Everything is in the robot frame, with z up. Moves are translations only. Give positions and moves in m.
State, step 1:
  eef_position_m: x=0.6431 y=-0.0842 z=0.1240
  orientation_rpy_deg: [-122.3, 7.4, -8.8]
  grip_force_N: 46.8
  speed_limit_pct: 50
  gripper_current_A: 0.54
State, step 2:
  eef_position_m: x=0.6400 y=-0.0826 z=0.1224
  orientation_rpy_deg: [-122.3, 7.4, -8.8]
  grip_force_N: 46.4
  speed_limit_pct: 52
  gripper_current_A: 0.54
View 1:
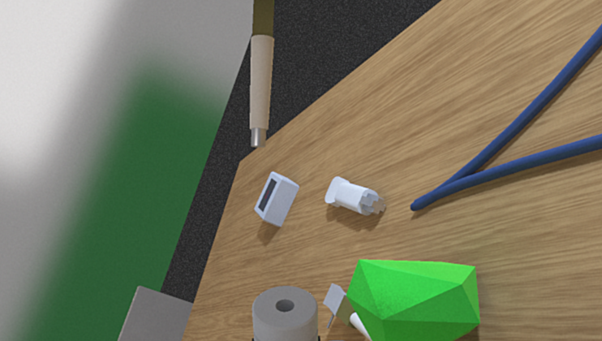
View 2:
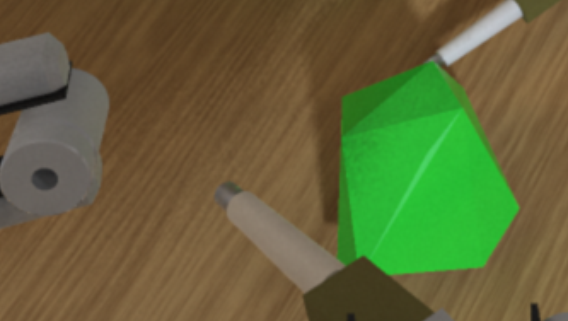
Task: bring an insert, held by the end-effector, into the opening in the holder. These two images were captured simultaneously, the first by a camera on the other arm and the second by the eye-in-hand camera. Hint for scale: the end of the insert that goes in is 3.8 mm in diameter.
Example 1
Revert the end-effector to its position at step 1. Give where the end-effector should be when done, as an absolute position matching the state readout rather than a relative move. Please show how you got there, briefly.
Now at x=0.6400 y=-0.0826 z=0.1224
Move by x=0.0031 y=-0.0016 z=0.0016
x: 0.6400 + 0.0031 = 0.6431
y: -0.0826 - 0.0016 = -0.0842
z: 0.1224 + 0.0016 = 0.1240
Final answer: x=0.6431 y=-0.0842 z=0.1240
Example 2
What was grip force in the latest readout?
46.4 N
